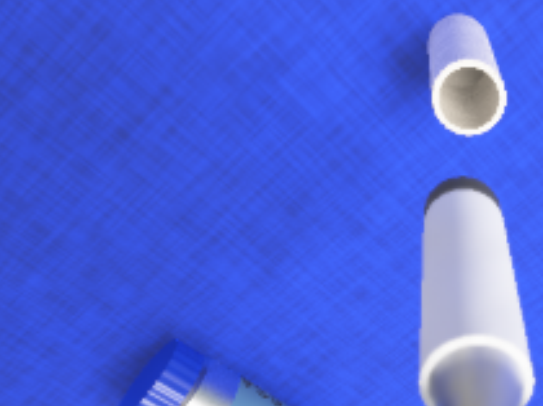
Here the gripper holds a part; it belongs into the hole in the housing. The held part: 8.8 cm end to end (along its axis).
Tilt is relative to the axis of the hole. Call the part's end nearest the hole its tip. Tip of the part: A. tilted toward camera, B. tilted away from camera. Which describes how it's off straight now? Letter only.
B

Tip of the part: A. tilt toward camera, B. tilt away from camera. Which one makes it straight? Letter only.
A

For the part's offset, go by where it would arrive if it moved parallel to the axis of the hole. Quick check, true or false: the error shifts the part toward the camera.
False

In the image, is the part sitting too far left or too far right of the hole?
Left

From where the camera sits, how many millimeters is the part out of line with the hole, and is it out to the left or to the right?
6.2 mm, to the left
